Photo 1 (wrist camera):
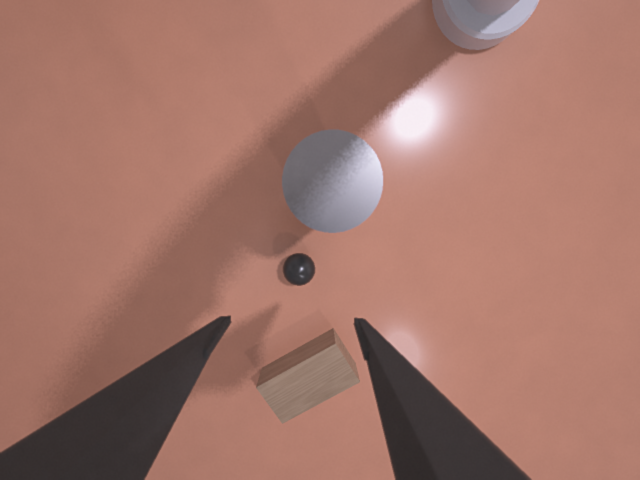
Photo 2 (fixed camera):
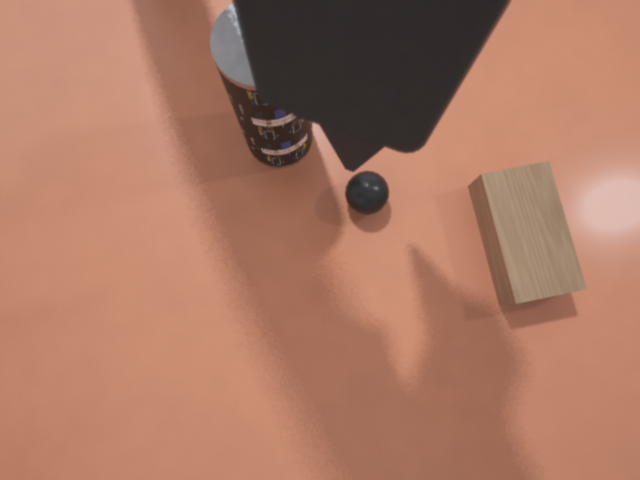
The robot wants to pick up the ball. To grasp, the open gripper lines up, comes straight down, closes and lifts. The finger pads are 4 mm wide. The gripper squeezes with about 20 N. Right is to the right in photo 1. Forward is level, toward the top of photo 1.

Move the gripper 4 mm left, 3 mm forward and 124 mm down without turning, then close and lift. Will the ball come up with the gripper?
No.

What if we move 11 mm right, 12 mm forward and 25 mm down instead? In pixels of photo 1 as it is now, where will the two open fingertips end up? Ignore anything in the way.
(262, 280) and (366, 282)

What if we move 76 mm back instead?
(239, 444) and (350, 444)
